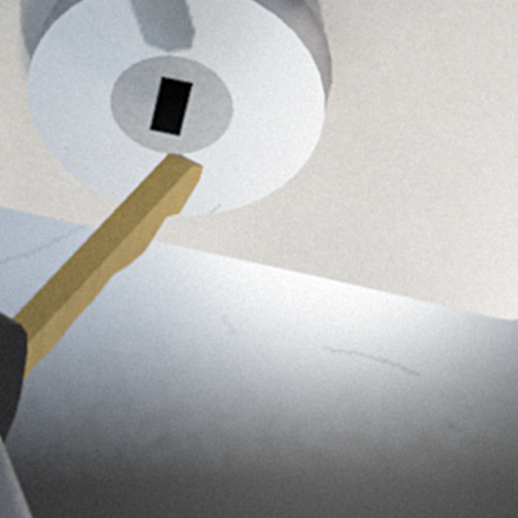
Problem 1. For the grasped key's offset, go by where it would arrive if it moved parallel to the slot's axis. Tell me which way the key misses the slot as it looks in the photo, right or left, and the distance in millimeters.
Right, 3.5 millimeters
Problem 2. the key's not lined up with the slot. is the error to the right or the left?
to the right
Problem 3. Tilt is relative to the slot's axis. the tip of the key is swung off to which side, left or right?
right
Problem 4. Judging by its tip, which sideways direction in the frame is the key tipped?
Right
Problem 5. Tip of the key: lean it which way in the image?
Left
